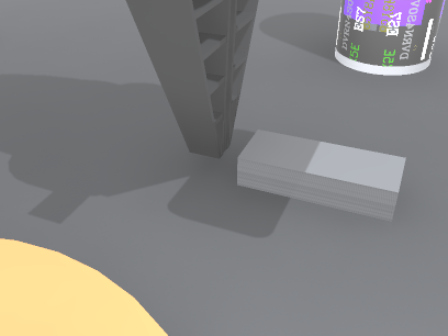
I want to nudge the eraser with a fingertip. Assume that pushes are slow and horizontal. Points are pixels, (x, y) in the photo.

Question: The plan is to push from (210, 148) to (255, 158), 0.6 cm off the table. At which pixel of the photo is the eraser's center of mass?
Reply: (319, 171)

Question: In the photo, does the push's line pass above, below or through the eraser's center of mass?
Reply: Through it

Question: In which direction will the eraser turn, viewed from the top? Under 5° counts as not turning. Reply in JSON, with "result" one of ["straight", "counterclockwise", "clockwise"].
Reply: {"result": "straight"}
